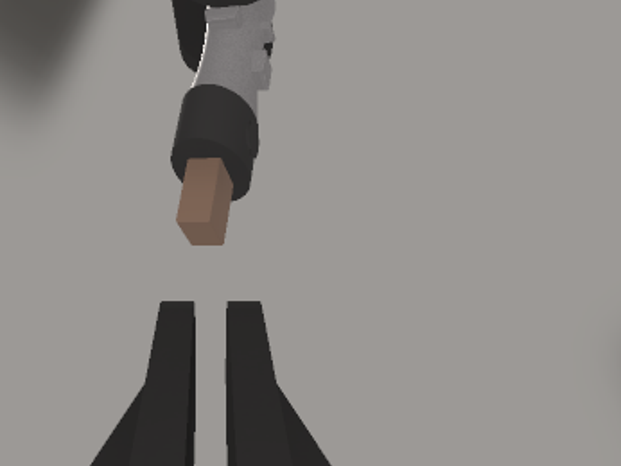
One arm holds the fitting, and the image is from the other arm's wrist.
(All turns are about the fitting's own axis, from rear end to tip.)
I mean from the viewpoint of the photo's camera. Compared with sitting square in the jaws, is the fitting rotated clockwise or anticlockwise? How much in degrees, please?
15 deg anticlockwise
